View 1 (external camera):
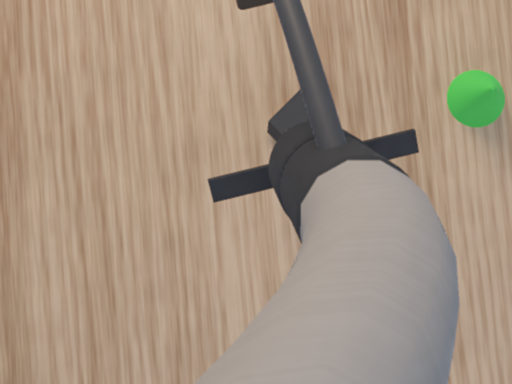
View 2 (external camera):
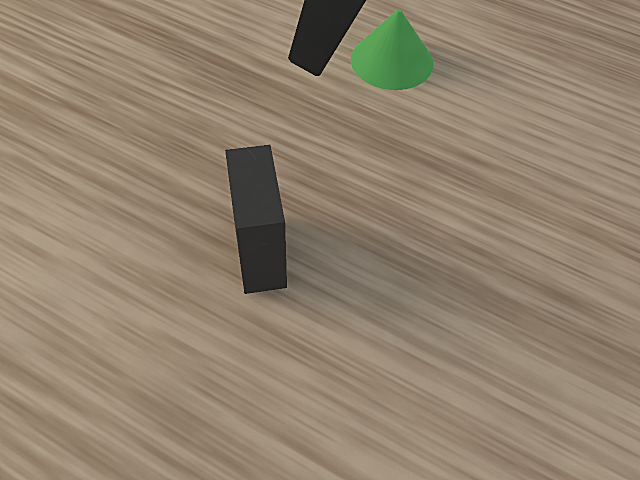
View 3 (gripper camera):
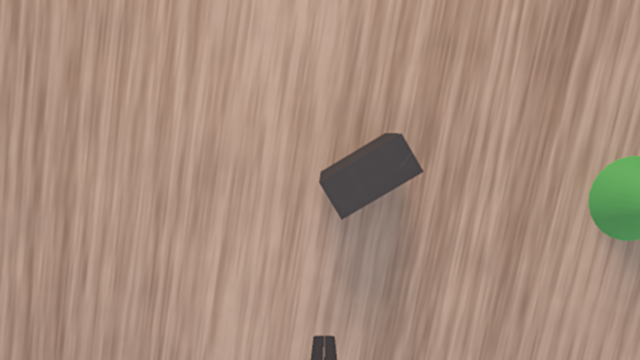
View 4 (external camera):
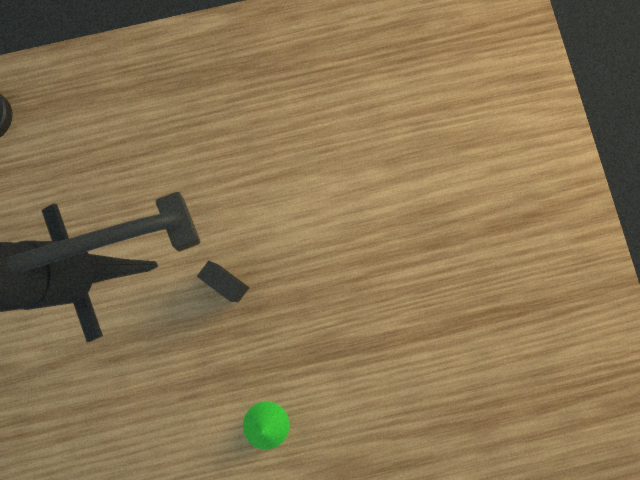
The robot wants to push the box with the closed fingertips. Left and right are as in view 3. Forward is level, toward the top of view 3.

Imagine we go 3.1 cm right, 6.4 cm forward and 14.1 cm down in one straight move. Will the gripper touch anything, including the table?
Yes.
